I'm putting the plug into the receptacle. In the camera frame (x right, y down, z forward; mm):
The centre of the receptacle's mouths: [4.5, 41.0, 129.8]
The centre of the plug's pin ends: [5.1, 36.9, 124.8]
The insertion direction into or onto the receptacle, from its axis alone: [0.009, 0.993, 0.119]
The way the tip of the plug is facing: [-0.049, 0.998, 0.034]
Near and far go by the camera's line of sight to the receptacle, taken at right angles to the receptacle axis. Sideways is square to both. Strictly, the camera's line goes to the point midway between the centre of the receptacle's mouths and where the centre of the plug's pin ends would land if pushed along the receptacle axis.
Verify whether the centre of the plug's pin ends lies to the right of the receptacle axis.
Yes
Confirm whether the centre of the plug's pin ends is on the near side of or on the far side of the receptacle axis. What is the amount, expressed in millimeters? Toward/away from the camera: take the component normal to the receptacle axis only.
4.4 mm to the near side
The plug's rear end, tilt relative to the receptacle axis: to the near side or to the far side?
Far side
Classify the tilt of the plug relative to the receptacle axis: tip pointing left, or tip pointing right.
Left
